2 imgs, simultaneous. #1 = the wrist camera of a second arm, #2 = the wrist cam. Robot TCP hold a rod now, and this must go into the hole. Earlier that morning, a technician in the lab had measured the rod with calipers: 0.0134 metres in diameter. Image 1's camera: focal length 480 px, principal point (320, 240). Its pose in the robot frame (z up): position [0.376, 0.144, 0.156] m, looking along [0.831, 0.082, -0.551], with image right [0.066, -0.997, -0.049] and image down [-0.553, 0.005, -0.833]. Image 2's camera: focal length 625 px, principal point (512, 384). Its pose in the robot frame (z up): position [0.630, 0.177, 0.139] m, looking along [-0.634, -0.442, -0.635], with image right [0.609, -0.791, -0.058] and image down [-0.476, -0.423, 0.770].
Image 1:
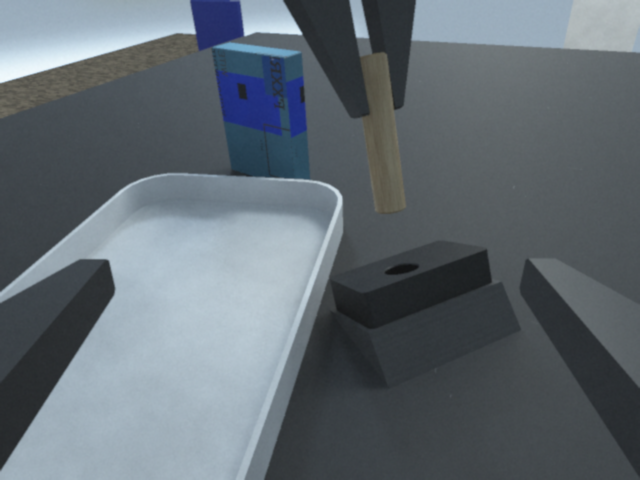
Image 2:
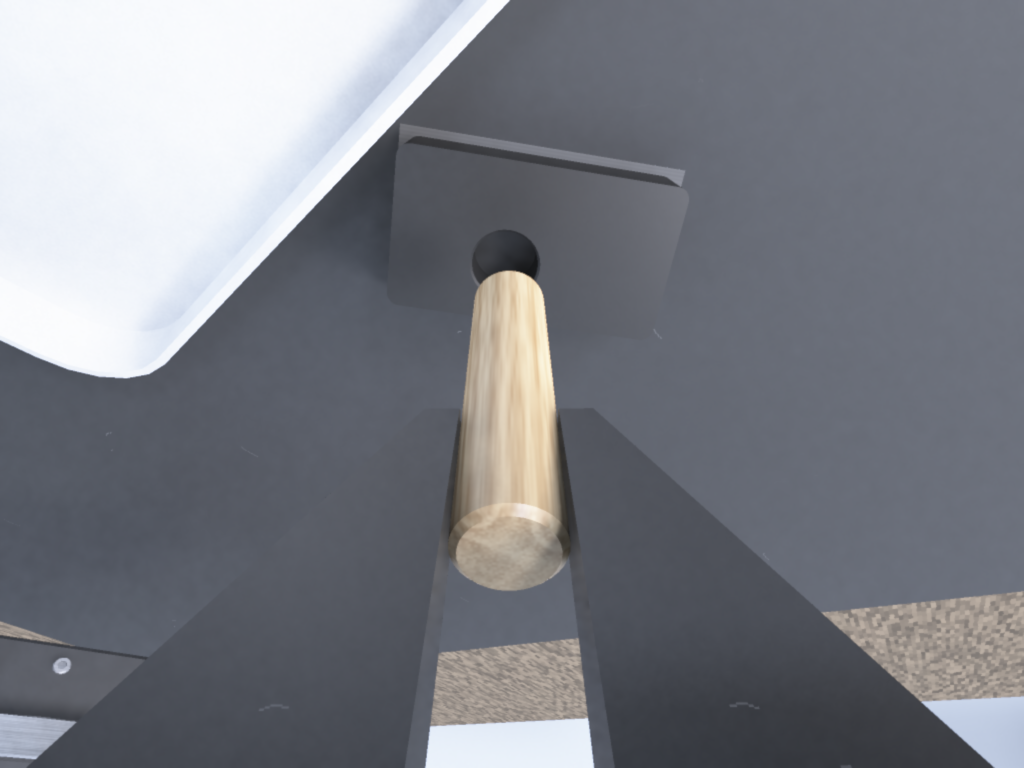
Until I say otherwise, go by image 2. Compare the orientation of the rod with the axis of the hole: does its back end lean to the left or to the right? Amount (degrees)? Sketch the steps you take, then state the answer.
Tip at (509, 301)
50 mm back along its center line: (509, 467)
If it were straight, that would be at (509, 436)
The difference has a component of 0.2 px to the right
At about 7.94 px/mm, that's 0.2 / 7.94 = 0.0 mm
Its back end leans asin(0.0 / 50) = 0° that way
Answer: 0°
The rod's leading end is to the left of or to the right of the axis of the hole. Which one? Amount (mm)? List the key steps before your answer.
Tip at (509, 301), hole at (505, 265)
Gap along the axis ≈ 26.7 mm
Pushed straight in, it lands at (509, 263)
Its miss has a component of 4.0 px to the right
Scale that way ≈ 4.28 px/mm
Offset = 4.0 / 4.28 = 0.9 mm
Answer: 0.9 mm right
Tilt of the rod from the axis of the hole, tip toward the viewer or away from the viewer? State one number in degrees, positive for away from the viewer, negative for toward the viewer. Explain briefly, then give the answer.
If it were straight, the rod would be seen about 19° from end-on
It's seen about 25° from end-on
Its back end leans 25 - 19 = 6° away from the viewer, so its tip points toward the viewer
Answer: -6
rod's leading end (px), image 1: (390, 210)
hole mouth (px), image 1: (401, 268)
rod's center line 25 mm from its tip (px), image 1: (383, 153)
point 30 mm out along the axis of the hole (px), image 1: (388, 203)
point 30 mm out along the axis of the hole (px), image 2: (504, 309)
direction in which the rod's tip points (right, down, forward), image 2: [0.00, -0.54, 0.84]
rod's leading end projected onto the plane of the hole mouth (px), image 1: (402, 268)
